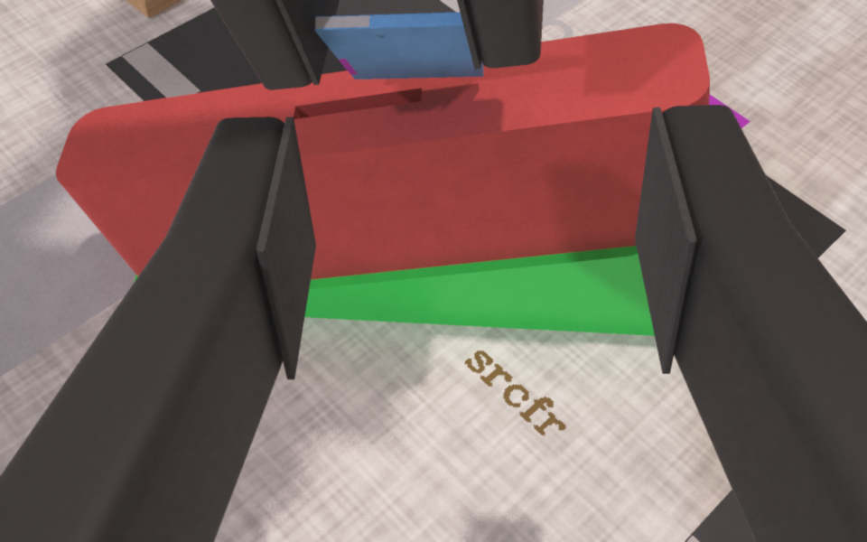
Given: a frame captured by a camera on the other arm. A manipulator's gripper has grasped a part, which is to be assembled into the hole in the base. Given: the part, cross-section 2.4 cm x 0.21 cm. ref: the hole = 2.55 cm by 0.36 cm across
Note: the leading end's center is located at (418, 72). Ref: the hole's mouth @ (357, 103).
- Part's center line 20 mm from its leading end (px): (403, 42)
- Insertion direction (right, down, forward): [0.22, 0.57, 0.79]
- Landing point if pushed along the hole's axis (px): (424, 91)
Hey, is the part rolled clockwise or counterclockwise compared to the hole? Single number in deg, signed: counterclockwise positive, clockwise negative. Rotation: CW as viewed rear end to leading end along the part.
-3.8
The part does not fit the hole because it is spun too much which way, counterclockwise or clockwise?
clockwise
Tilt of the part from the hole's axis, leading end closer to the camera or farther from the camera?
Farther
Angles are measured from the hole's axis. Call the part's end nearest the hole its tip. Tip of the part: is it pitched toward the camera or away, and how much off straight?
Away, 33.4°
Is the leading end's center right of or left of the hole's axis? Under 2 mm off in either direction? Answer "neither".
Right
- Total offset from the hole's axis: 1.33 cm
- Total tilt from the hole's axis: 33.6°
